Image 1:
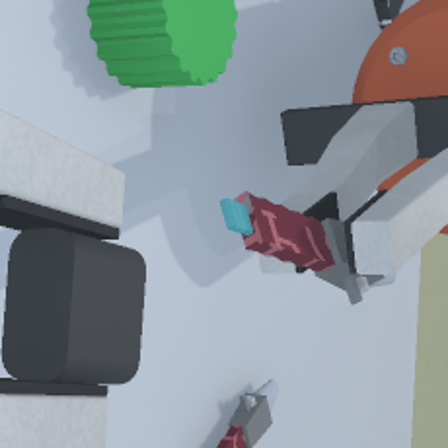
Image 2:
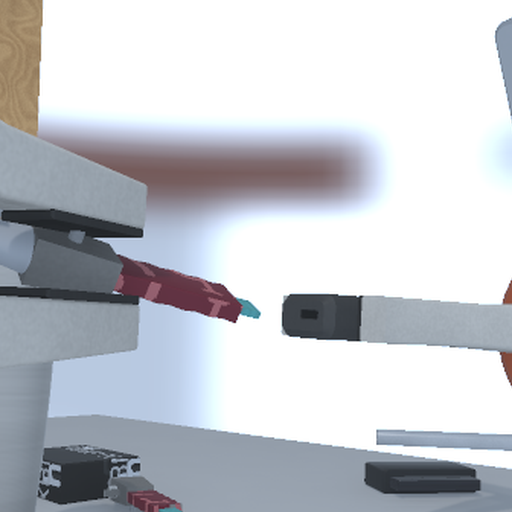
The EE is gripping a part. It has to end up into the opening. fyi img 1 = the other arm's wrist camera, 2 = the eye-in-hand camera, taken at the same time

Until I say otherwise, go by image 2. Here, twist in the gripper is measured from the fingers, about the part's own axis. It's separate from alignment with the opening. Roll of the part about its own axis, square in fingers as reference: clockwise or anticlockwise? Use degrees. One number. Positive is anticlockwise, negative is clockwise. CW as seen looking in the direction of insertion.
-25
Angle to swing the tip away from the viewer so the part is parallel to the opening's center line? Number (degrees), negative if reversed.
2
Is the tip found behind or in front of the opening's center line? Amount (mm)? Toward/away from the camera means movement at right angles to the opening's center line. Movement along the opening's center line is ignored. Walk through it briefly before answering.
Image 2: tip at (254, 310), opening at (308, 314)
Image 1: tip at (225, 213), opening at (122, 299)
Let g be the gap along the axis, d the offset away from image 2's camera, and s the offset downward in image 2
s ≈ -0.2 mm
In image 2 it looks 9.9 mm out along the axis: 0.77 g + 0.64 d = 9.9
In image 1 it looks -16.7 mm across the axis (down is positive): 0.99 d + 0.14 s = -16.7
Solving: g = 26.9 mm, d = -16.8 mm
So: 16.8 mm in front
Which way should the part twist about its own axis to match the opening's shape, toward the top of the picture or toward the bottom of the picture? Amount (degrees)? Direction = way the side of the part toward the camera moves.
25 deg up
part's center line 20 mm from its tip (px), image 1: (295, 237)
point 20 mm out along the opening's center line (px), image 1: (197, 313)
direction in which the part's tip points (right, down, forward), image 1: [-0.63, -0.10, -0.77]
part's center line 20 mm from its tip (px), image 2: (157, 283)
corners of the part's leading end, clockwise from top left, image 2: (249, 300), (261, 313), (258, 319), (247, 307)
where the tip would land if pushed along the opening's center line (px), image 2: (362, 316)
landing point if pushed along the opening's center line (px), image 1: (131, 175)
